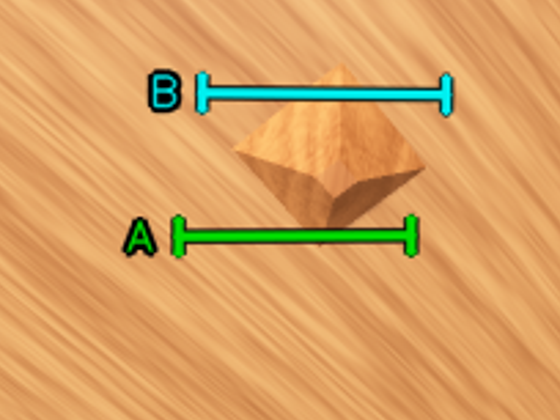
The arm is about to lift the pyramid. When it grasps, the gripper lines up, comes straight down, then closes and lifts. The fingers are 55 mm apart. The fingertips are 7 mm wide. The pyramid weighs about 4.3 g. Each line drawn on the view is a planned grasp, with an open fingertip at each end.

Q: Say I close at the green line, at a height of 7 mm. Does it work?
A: No
